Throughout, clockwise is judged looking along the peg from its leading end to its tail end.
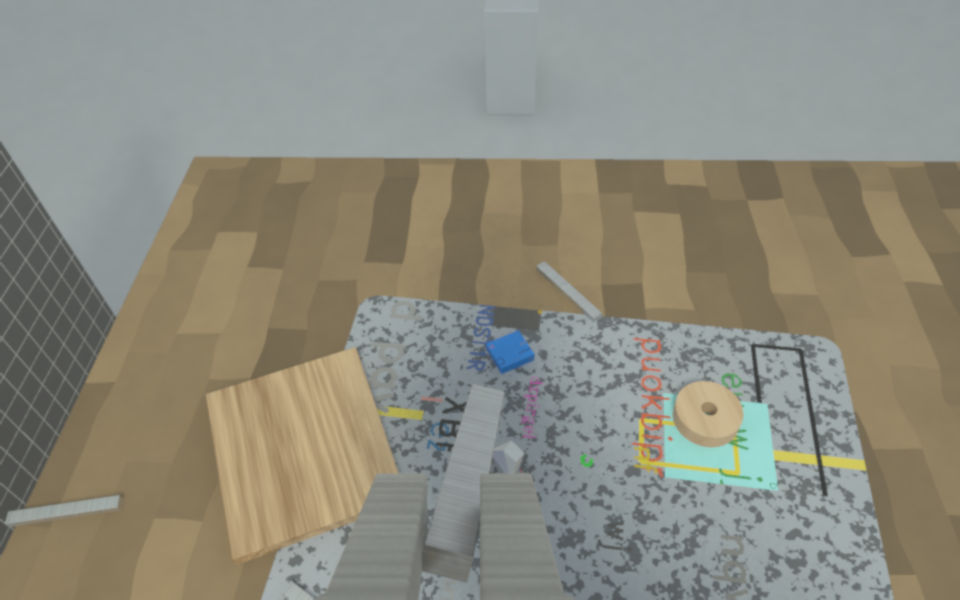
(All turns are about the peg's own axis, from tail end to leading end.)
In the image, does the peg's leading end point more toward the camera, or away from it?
away

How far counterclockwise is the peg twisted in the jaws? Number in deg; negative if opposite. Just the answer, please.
12
